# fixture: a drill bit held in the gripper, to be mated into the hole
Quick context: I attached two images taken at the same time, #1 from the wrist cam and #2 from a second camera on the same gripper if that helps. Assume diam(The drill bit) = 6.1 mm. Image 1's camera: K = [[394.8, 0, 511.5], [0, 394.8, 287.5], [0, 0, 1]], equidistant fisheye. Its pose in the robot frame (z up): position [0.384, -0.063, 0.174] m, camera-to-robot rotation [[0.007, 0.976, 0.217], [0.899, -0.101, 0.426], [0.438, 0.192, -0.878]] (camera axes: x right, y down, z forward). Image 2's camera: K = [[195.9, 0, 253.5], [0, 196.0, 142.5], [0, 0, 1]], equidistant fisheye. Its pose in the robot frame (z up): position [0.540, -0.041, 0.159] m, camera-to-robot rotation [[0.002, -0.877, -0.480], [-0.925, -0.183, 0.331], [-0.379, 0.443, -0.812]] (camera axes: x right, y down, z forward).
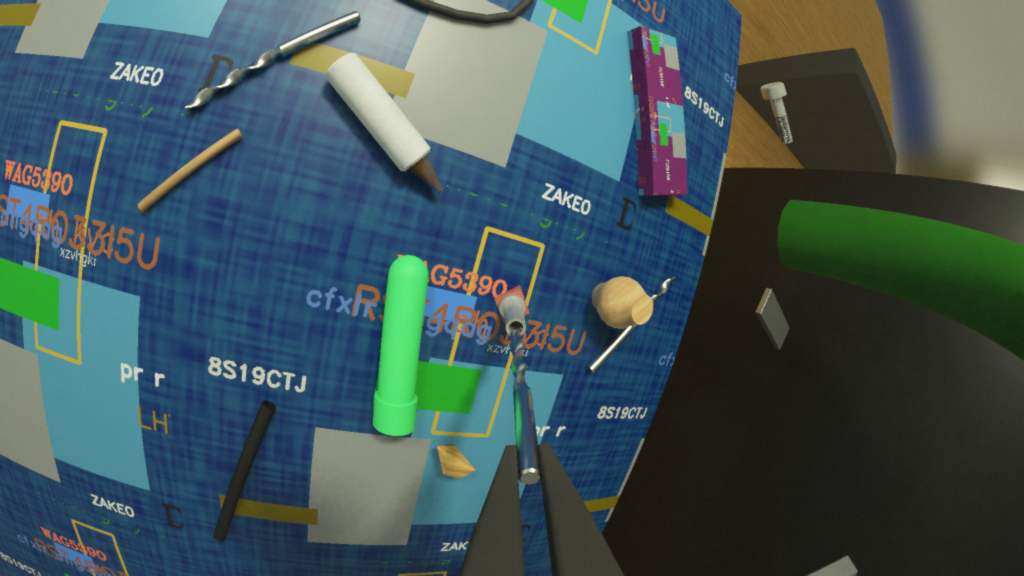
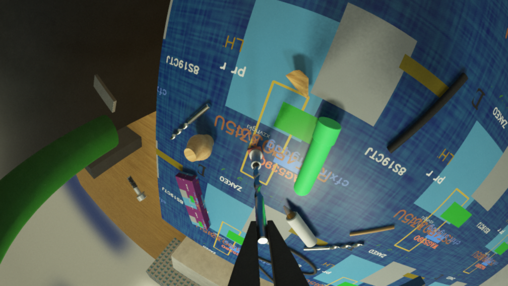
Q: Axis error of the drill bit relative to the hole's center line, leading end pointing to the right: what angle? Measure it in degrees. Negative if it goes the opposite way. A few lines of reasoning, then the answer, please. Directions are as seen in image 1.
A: Leading end at [516, 331]
50 mm back along its center line: [523, 401]
If it were straight, that would be at [528, 400]
The difference has a component of 5.8 px to the left
At about 3.11 px/mm, that's 5.8 / 3.11 = 1.9 mm
Its tail end leans asin(1.9 / 50) = 2° that way, so its leading end points to the right
=> +2
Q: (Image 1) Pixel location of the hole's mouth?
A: [515, 327]
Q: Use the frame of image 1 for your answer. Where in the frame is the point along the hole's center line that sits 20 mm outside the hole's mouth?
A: [519, 349]
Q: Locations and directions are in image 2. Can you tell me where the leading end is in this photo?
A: [256, 167]
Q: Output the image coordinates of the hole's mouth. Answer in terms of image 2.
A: [256, 165]
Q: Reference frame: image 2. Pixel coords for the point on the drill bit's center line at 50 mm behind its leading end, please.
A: [259, 202]
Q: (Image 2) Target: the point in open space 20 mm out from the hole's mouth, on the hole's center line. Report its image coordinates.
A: [256, 177]
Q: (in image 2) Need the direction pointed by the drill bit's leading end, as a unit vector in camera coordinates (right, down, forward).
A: [-0.03, -0.35, 0.94]
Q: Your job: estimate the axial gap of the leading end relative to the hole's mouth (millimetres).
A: 3.7 mm
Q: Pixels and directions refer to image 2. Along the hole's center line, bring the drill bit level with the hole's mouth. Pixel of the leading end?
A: [256, 165]
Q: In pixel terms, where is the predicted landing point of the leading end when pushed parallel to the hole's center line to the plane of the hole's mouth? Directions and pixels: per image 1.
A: [515, 327]
